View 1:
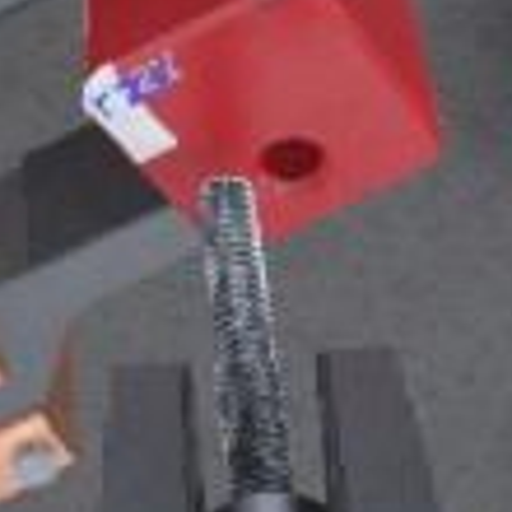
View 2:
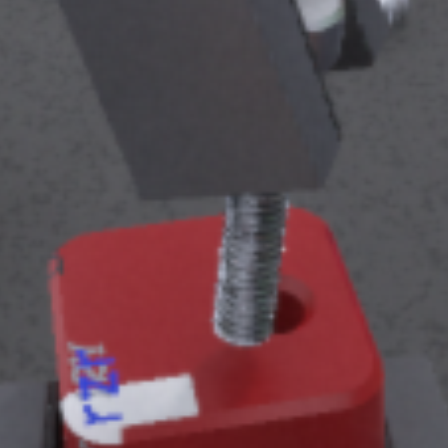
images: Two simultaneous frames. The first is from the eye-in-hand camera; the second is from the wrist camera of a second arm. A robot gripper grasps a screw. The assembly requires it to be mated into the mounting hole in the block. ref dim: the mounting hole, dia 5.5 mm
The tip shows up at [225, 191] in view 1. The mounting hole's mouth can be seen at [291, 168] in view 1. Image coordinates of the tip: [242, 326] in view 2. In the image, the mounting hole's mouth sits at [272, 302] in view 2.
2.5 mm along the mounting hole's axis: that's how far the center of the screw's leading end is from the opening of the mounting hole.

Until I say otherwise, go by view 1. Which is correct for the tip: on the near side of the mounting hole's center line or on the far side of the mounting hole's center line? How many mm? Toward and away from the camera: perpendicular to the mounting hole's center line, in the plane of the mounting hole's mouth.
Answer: 0.8 mm to the near side

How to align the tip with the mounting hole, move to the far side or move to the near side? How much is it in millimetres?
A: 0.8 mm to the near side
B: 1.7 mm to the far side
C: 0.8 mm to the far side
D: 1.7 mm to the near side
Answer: C

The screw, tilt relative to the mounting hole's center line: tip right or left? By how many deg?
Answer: 2° left

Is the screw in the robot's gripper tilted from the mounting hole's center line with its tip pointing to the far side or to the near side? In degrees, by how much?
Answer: 7° to the near side

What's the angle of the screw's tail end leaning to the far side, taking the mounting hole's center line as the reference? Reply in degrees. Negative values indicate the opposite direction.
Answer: +7

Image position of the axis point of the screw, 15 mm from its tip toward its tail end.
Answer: [246, 365]

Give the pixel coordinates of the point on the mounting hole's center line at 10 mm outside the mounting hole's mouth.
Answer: [303, 268]

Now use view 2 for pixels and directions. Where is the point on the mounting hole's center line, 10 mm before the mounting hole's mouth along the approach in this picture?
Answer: [269, 205]

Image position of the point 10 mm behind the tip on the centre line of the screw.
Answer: [254, 225]

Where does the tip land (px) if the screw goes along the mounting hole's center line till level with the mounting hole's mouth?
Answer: [243, 351]

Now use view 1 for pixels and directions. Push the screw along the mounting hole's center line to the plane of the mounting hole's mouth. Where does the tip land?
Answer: [223, 167]
